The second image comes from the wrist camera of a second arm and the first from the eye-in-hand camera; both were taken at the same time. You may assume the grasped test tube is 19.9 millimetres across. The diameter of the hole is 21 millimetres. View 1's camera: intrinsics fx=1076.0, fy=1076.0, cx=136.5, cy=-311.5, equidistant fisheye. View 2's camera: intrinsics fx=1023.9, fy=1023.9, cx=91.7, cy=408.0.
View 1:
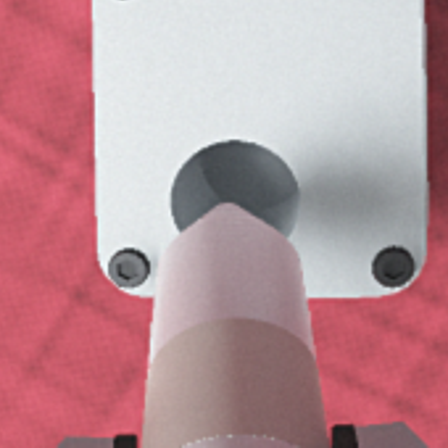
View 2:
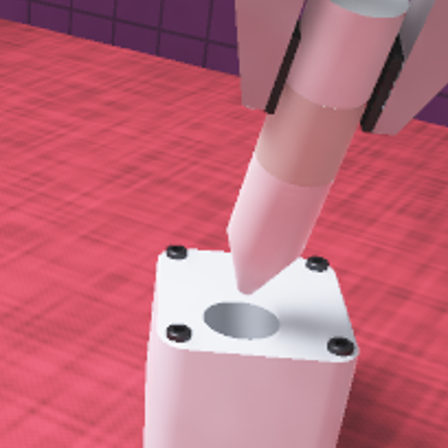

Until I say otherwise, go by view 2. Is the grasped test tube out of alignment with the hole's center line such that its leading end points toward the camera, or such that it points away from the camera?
Away
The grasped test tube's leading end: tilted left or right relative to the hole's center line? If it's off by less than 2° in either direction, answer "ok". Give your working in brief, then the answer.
Leading end at (245, 288)
50 mm back along its center line: (307, 132)
If it were straight, that would be at (277, 102)
The difference has a component of 33.9 px right
At about 4.33 px/mm, that's 33.9 / 4.33 = 7.8 mm
Its tail end leans asin(7.8 / 50) = 9° that way, so its leading end points left
Answer: Left
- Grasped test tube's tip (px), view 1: (227, 216)
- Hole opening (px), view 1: (234, 202)
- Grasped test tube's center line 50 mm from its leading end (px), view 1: (234, 424)
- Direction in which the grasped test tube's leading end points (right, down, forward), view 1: [0.06, -0.02, 1.00]
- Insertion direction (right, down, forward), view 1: [0.19, 0.24, 0.95]
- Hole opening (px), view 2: (241, 320)
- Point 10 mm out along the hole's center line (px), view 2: (246, 287)
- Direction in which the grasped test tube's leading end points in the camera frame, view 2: [-0.17, 0.63, 0.76]
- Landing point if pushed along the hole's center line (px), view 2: (240, 320)
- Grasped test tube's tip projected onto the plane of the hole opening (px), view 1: (233, 202)
